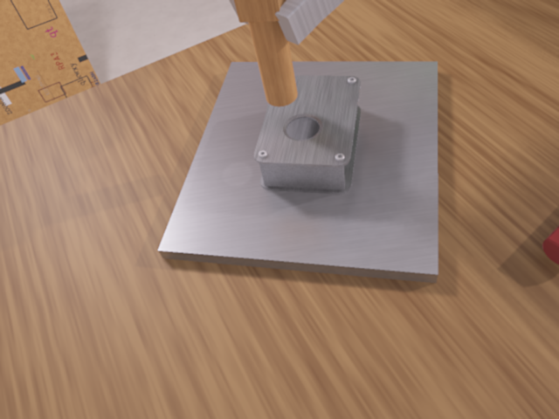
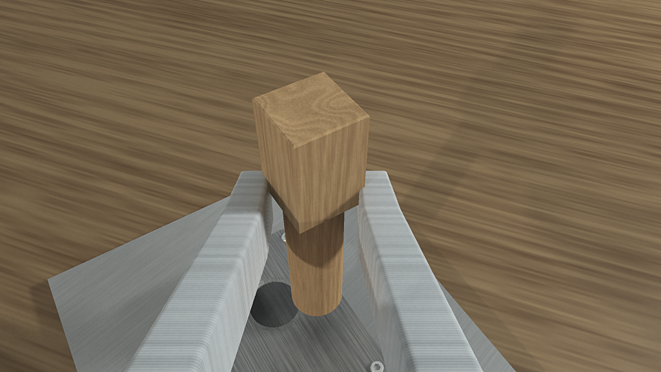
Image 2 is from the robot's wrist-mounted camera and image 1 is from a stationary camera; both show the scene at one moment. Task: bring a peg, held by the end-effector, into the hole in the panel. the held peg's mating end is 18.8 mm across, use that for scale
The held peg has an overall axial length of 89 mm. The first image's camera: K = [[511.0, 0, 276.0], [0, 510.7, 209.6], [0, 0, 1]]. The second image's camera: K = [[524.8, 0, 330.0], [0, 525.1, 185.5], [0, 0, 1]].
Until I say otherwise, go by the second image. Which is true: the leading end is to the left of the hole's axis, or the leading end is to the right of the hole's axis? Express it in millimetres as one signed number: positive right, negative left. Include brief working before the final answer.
Leading end at (316, 293), hole at (274, 302)
Gap along the axis ≈ 13.5 mm
Pushed straight in, it lands at (317, 309)
Its miss has a component of 42.2 px right
Scale that way ≈ 2.55 px/mm
Offset = 42.2 / 2.55 = 16.5 mm
Answer: 16.5
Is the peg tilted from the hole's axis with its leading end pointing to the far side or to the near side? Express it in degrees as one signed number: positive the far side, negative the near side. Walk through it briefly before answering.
Leading end at (316, 293)
50 mm back along its center line: (313, 207)
If it were straight, that would be at (313, 213)
The difference has a component of 5.5 px to the far side
At about 2.68 px/mm, that's 5.5 / 2.68 = 2.1 mm
Its top leans asin(2.1 / 50) = 2° that way, so its leading end points to the near side
Answer: -2
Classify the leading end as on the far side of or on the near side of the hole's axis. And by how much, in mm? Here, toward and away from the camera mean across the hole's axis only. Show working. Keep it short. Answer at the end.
The second image: leading end at (316, 293), hole at (274, 302)
The first image: leading end at (281, 95), hole at (302, 127)
Let g be the gap along the axis, d the offset away from the second image's camera, and s the offset to the right in the second image
s ≈ 16.6 mm
In the second image it looks 0.3 mm out along the axis: 0.46 g + 0.88 d - 0.07 s = 0.3
In the first image it looks 19.7 mm out along the axis: 0.74 g - 0.53 d + 0.41 s = 19.7
Solving: g = 13.5 mm, d = -5.4 mm
Answer: Near side, 5.4 mm
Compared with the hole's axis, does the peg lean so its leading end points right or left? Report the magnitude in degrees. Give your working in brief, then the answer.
Leading end at (316, 293)
50 mm back along its center line: (313, 207)
If it were straight, that would be at (313, 213)
The difference has a component of 0.9 px right
At about 3.33 px/mm, that's 0.9 / 3.33 = 0.3 mm
Its top leans asin(0.3 / 50) = 0° that way
Answer: 0°
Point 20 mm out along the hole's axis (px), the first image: (299, 100)
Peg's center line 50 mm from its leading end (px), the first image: (266, 20)
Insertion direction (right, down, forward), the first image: [0.14, 0.62, 0.77]
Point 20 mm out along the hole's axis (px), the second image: (269, 277)
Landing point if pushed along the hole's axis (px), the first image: (284, 113)
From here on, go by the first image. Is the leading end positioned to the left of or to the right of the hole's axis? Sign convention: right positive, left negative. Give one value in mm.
-9.5
